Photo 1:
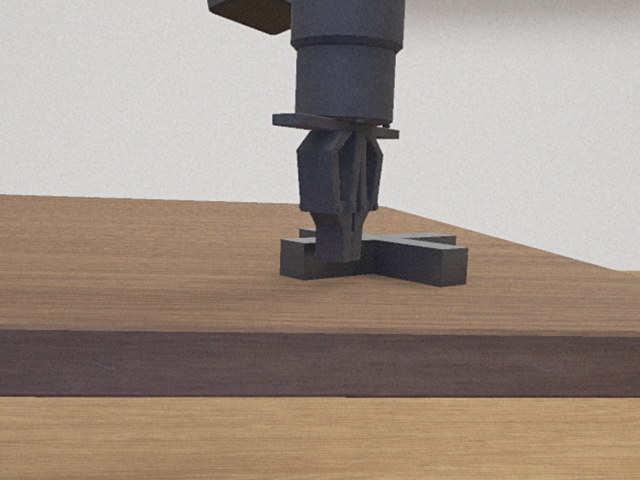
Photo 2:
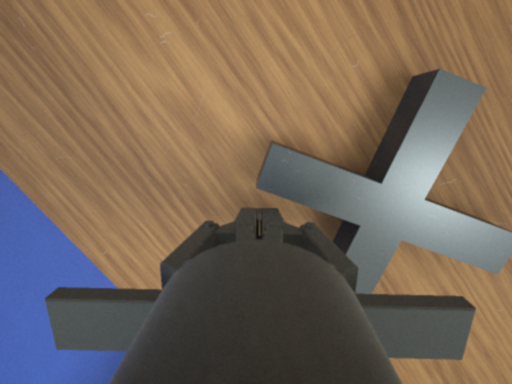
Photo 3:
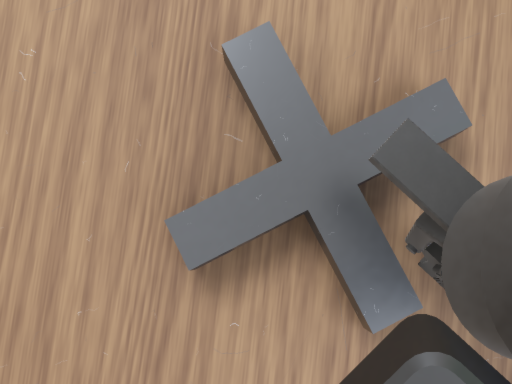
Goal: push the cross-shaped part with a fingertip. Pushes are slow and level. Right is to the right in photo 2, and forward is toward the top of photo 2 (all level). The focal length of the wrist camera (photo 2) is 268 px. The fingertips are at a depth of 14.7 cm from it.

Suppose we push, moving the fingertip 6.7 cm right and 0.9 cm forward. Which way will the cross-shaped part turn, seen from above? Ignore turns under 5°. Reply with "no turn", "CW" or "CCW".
no turn
